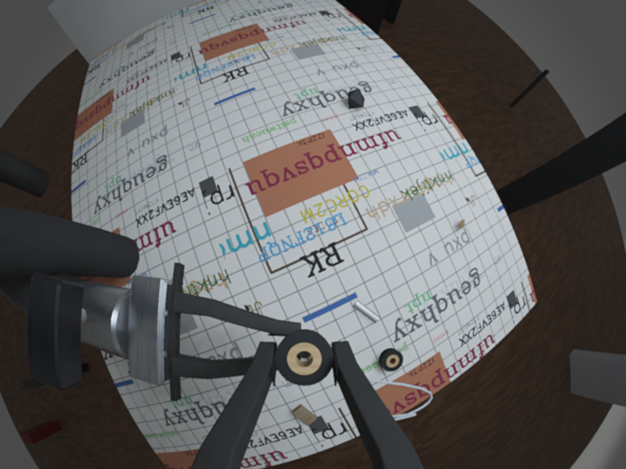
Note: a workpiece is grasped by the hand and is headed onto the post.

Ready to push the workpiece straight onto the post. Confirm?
Yes. It's lined up and straight, so guide it straight on.

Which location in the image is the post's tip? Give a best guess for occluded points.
(304, 352)

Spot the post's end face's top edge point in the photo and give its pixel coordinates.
(304, 345)

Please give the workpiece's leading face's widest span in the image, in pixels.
53 px

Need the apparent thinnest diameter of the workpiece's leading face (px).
50 px

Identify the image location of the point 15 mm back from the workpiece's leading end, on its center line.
(304, 359)

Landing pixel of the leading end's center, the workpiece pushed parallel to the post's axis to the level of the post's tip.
(304, 352)

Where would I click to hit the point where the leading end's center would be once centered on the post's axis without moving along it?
(304, 354)

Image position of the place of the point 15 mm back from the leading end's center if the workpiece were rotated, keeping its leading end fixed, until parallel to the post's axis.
(304, 358)

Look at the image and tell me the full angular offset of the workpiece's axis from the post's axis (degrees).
0°
